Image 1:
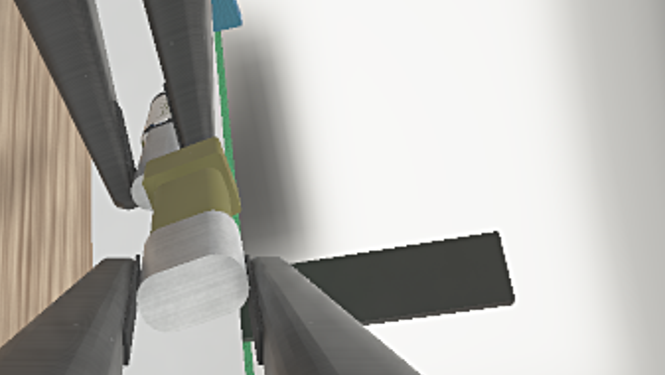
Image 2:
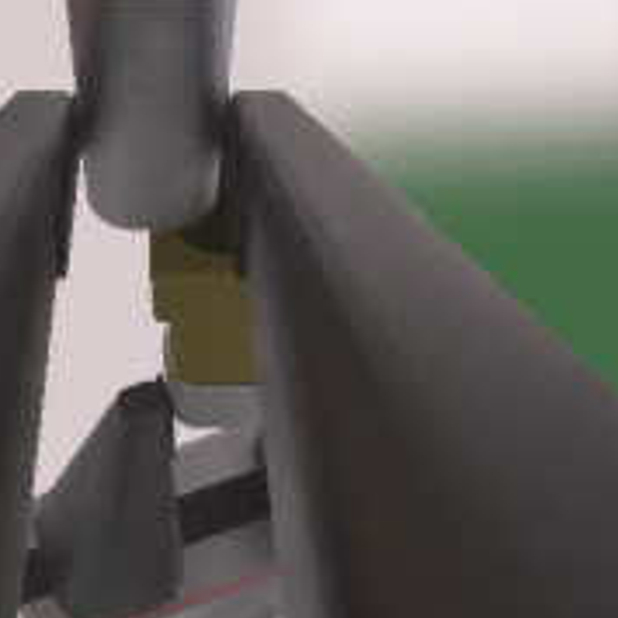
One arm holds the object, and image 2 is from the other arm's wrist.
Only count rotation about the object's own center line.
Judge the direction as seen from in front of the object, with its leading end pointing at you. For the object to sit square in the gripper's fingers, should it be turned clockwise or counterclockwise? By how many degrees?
counterclockwise, 20 degrees
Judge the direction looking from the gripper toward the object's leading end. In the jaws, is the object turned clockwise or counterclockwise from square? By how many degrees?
counterclockwise, 20 degrees
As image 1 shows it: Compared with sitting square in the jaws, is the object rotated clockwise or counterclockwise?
counterclockwise
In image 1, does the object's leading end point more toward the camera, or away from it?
away
